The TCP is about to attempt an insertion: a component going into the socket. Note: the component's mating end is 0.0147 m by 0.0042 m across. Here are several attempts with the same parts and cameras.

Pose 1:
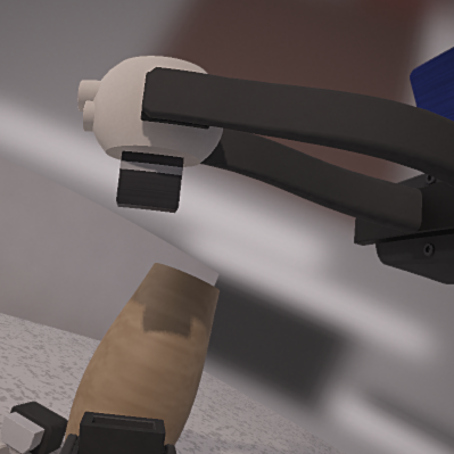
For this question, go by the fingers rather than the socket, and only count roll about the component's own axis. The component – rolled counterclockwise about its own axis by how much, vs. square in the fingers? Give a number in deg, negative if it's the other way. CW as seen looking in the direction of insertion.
0
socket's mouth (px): (123, 422)

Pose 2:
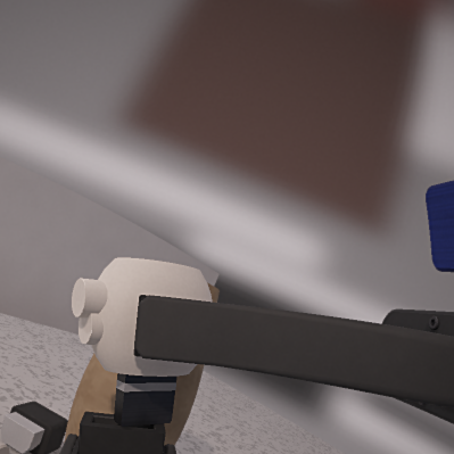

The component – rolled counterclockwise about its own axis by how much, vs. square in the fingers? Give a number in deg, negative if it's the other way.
31
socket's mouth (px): (123, 422)

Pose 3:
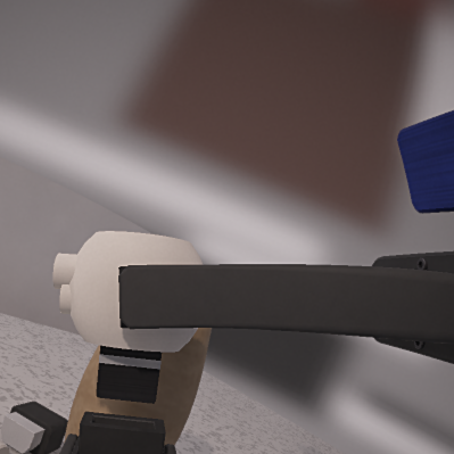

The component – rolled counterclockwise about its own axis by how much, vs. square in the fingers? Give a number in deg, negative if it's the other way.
0
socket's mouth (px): (123, 422)
